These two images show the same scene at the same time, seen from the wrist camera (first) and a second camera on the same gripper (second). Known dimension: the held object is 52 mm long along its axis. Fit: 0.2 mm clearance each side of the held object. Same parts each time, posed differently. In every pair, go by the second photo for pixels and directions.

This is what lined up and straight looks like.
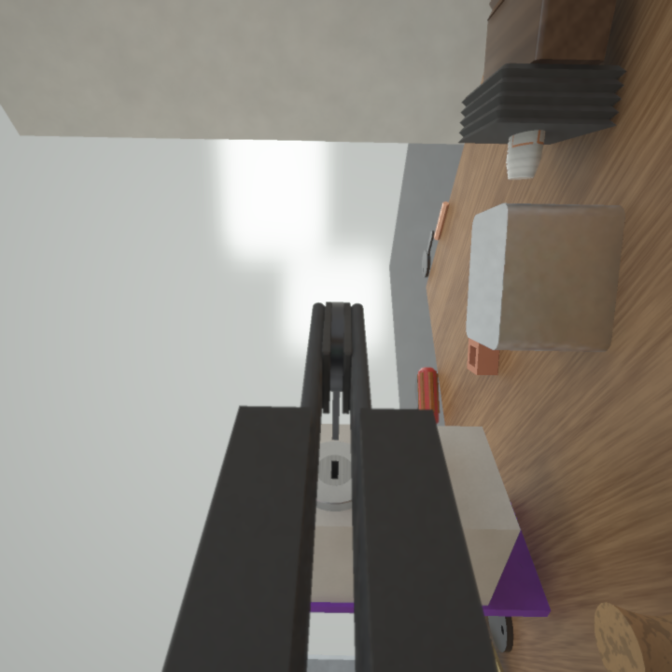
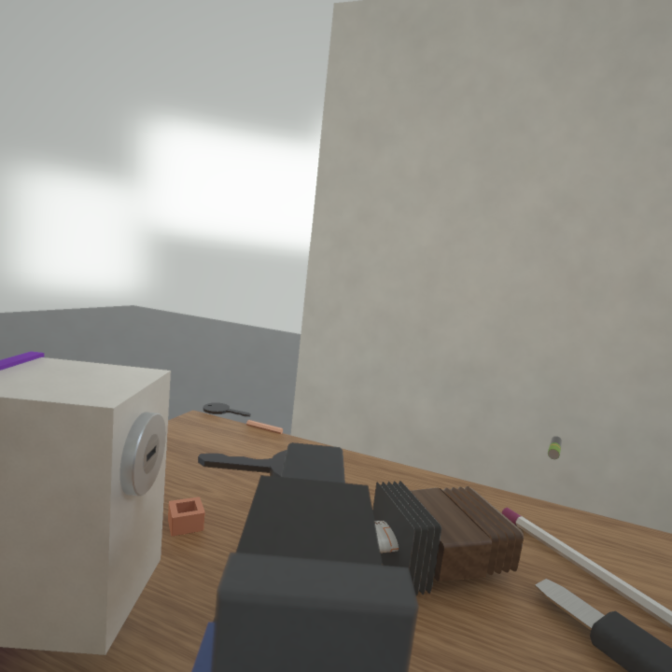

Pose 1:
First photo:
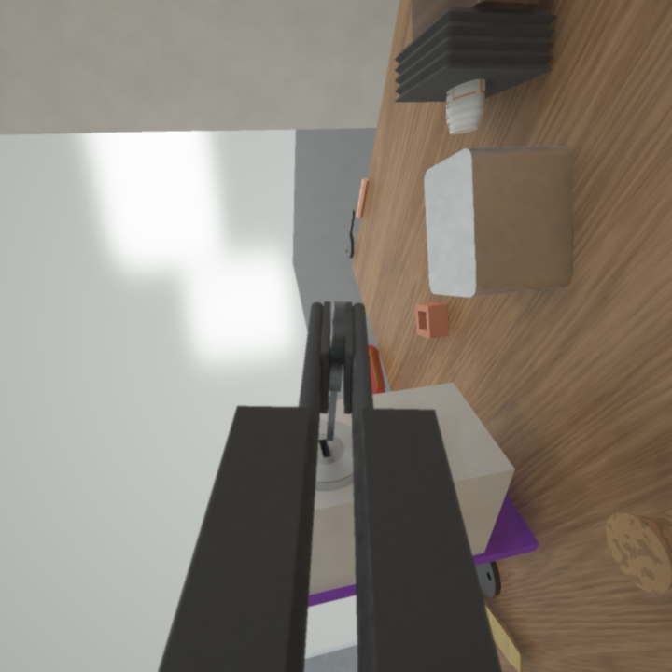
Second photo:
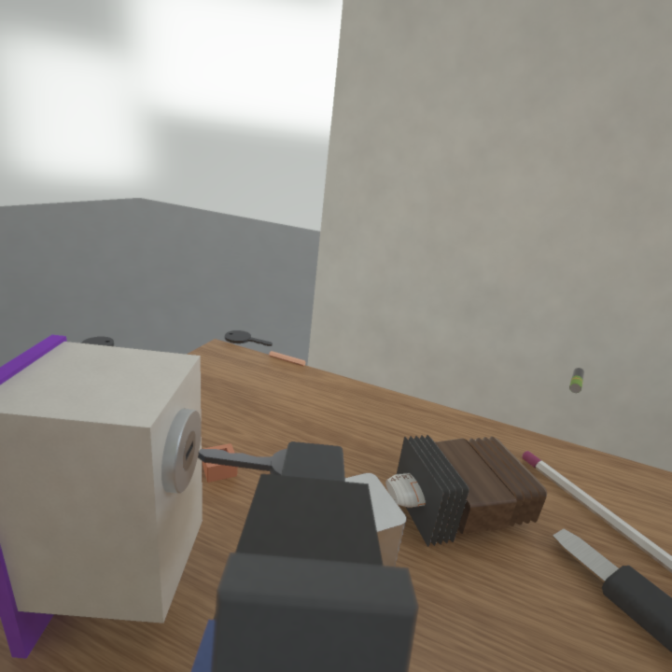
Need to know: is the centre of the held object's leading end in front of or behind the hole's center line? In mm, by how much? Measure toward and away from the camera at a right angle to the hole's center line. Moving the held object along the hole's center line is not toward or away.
Behind, 2.3 mm
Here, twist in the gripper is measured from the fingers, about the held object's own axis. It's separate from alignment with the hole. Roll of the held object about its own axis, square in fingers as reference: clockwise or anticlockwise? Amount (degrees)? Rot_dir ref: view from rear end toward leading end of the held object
0 deg
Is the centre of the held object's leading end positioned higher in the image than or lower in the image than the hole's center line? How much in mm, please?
Lower, 0.7 mm
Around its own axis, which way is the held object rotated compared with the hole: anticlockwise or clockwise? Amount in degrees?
Clockwise, 14 deg

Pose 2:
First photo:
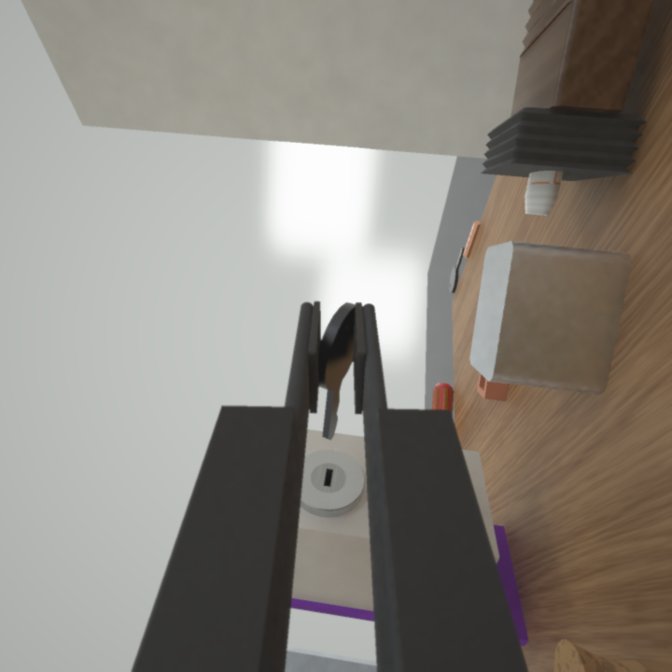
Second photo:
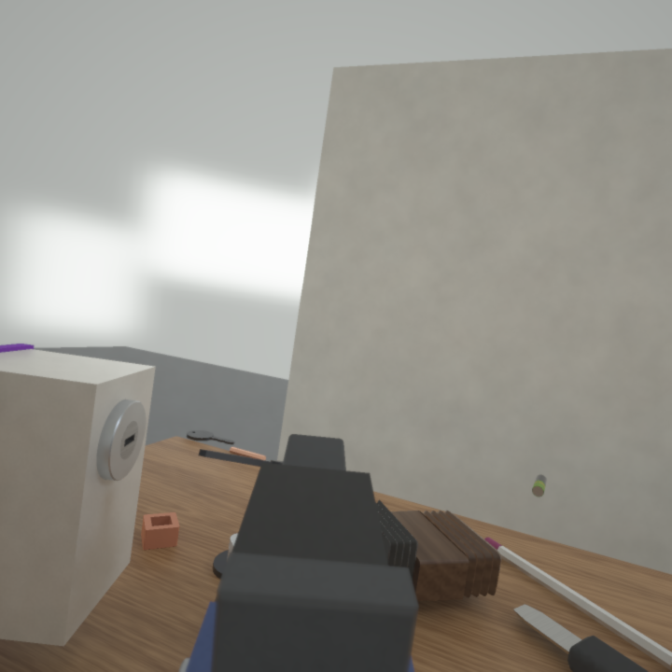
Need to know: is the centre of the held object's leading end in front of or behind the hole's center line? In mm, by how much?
In front, 3.5 mm
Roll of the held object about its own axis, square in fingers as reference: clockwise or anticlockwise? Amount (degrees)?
Clockwise, 25 deg
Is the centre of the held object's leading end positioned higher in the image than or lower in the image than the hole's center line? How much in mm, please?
Lower, 1.0 mm
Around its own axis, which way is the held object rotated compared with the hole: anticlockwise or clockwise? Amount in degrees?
Clockwise, 18 deg

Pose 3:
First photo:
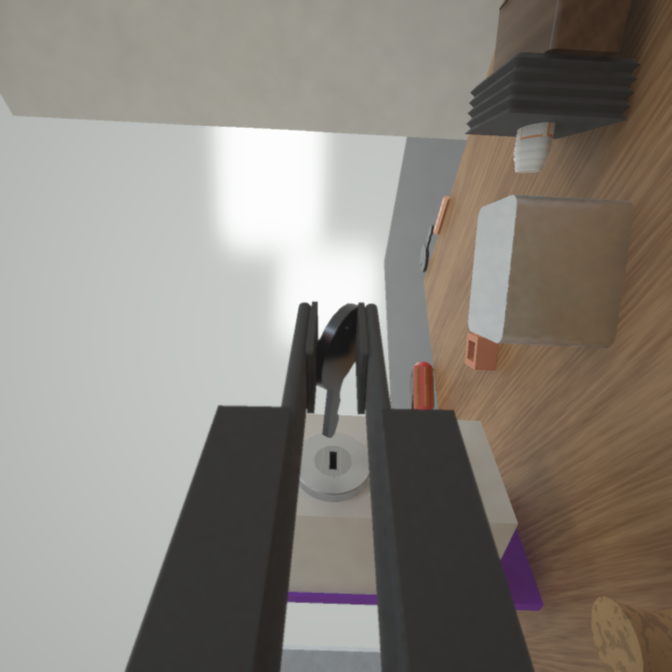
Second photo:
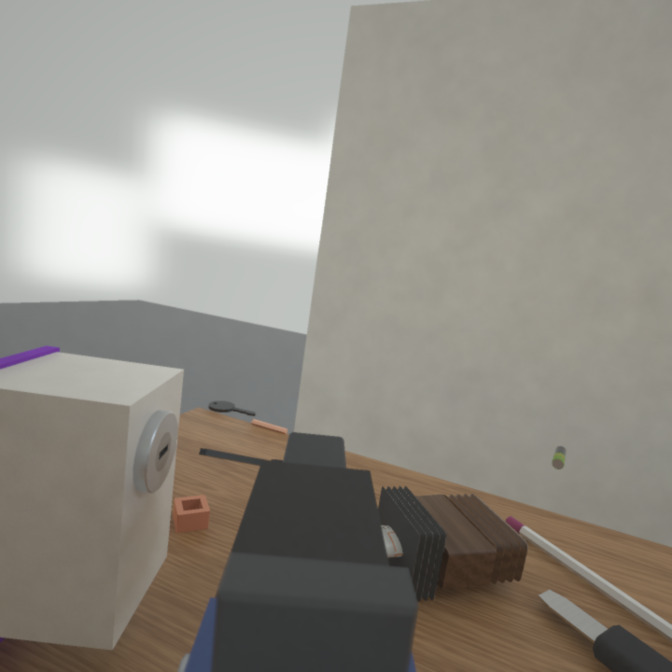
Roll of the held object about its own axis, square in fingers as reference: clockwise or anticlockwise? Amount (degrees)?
Clockwise, 30 deg
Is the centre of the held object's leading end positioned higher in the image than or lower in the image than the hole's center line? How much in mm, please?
Higher, 1.7 mm
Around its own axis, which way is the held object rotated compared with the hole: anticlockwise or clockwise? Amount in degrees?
Clockwise, 30 deg

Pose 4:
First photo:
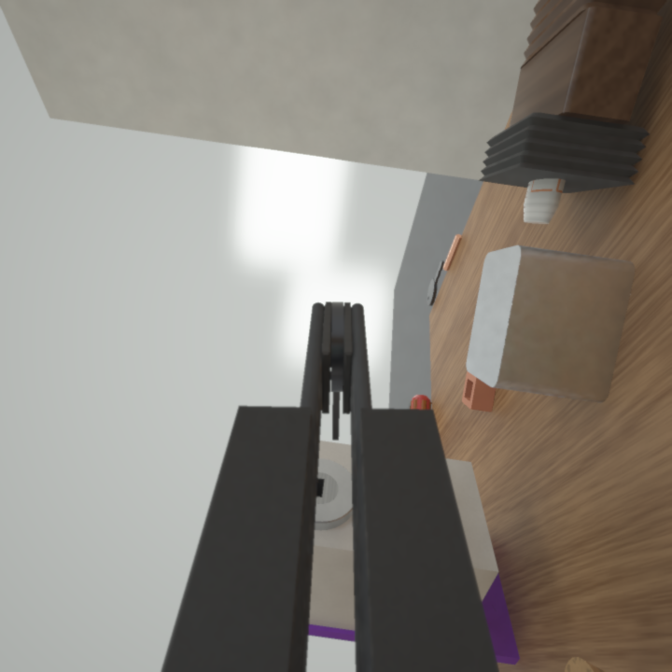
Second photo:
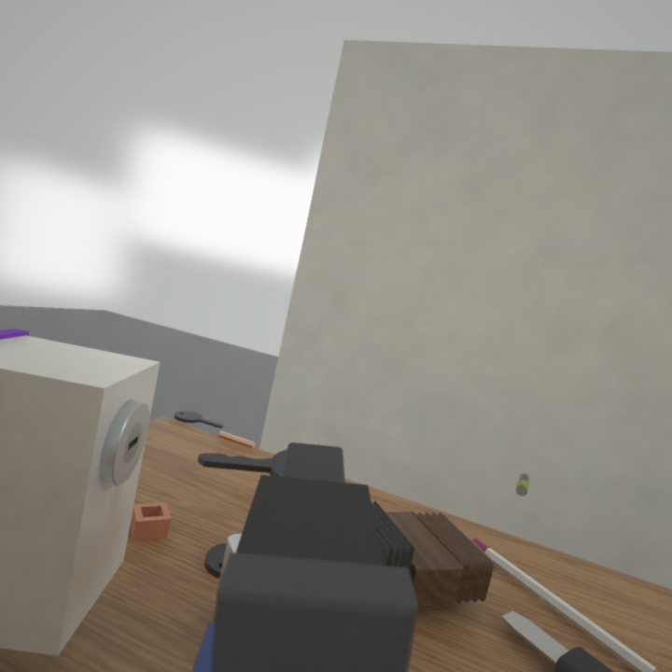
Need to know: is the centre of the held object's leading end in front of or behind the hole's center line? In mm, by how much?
Behind, 4.6 mm
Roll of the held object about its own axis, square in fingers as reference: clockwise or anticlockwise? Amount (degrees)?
Anticlockwise, 1 deg
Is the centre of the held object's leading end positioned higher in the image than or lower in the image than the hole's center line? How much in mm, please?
Lower, 1.1 mm
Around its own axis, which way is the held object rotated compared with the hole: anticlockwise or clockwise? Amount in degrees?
Anticlockwise, 4 deg

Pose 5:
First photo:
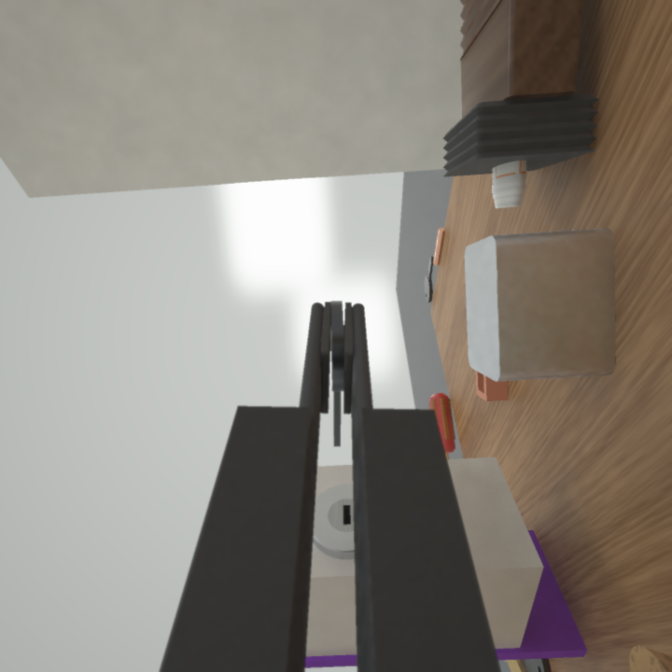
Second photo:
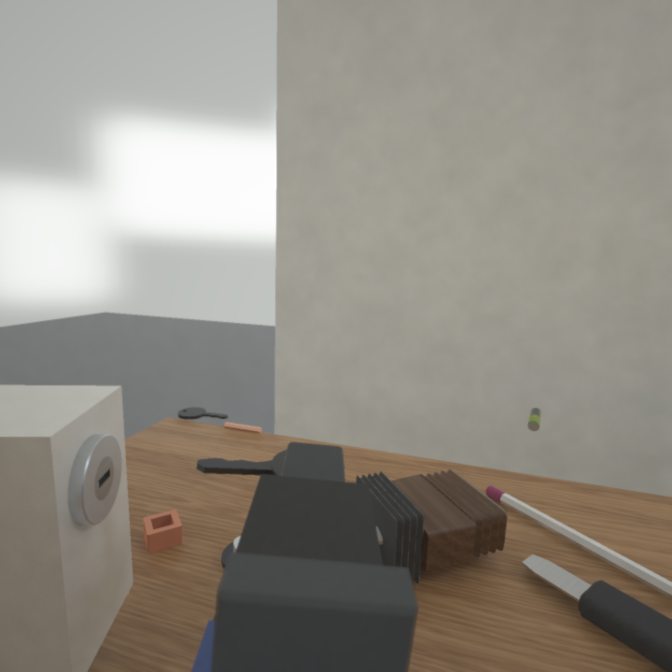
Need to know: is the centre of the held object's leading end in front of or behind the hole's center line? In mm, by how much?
Behind, 4.4 mm
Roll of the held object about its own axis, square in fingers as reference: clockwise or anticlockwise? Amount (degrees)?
Anticlockwise, 2 deg
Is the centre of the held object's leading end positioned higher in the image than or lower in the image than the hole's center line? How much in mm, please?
Higher, 4.1 mm
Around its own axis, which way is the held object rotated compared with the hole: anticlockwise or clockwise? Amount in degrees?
Anticlockwise, 1 deg
